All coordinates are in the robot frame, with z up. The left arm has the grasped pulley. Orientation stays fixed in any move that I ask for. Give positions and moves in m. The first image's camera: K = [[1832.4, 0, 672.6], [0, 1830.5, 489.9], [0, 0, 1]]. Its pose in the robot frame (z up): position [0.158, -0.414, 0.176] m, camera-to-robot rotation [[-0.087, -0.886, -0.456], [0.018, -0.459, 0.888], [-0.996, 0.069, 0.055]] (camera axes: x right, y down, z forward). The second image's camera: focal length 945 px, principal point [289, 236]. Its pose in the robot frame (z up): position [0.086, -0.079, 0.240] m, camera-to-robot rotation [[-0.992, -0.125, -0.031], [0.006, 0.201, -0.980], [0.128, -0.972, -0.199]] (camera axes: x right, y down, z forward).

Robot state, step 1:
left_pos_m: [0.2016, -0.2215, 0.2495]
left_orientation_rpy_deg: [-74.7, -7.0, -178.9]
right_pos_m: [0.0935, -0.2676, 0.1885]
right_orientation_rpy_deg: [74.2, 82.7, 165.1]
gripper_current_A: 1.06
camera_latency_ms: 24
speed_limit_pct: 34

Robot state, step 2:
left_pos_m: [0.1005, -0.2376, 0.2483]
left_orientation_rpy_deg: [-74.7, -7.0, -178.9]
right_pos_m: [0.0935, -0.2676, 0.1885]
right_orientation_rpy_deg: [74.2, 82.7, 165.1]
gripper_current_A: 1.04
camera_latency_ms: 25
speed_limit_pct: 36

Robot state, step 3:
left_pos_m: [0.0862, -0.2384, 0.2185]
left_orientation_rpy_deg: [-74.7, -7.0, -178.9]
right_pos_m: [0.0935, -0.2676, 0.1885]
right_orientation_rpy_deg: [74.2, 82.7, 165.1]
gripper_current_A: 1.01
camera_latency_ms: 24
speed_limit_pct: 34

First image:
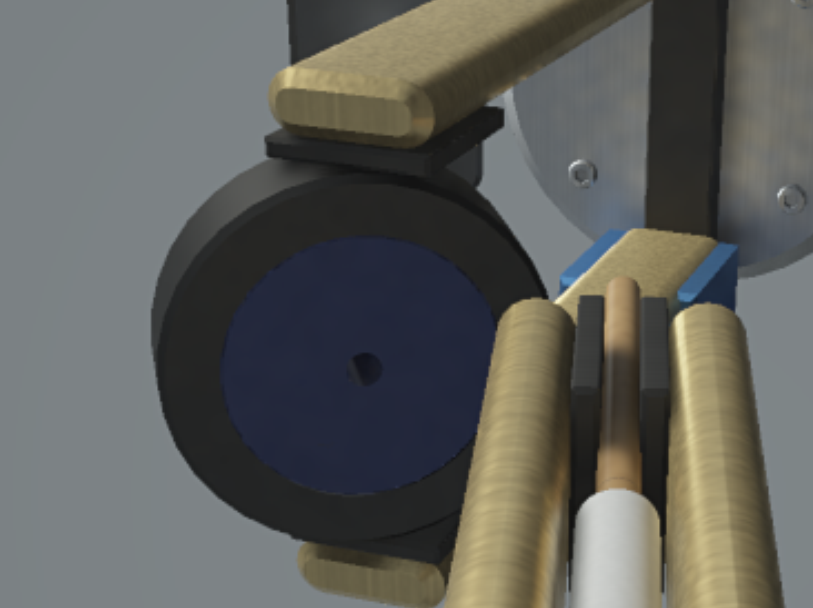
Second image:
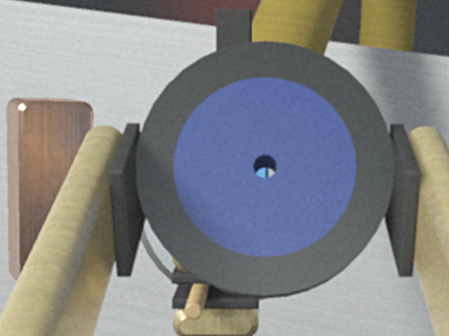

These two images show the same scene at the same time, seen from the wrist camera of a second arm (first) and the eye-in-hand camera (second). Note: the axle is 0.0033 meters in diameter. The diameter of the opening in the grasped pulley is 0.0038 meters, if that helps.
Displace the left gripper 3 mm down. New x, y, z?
[0.0862, -0.2384, 0.2155]

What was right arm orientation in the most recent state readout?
[74.2, 82.7, 165.1]

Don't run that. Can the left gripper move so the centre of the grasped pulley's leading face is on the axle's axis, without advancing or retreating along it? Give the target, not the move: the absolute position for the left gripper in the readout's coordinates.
[0.0965, -0.2373, 0.1905]
